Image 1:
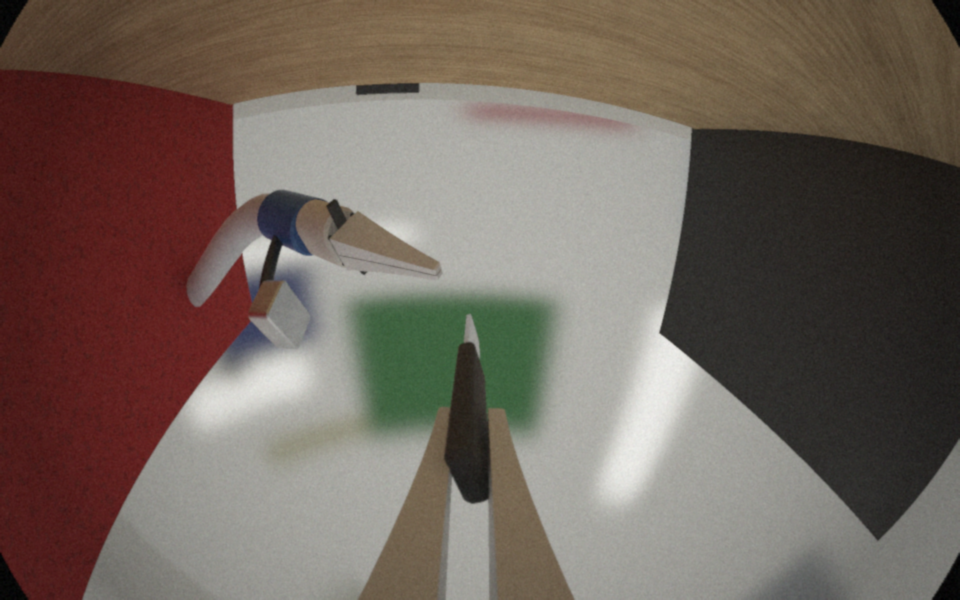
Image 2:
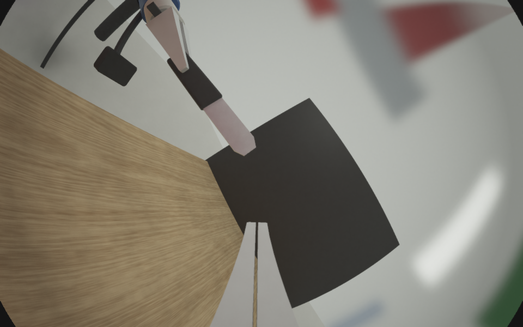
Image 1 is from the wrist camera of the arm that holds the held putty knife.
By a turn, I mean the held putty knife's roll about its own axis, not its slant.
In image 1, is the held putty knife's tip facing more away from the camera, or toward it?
away
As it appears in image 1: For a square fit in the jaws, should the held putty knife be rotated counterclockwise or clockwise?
clockwise
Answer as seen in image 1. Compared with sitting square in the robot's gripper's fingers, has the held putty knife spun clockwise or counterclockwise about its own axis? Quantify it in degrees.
counterclockwise, 18°
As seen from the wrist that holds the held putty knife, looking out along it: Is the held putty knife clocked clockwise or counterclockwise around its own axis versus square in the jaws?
counterclockwise
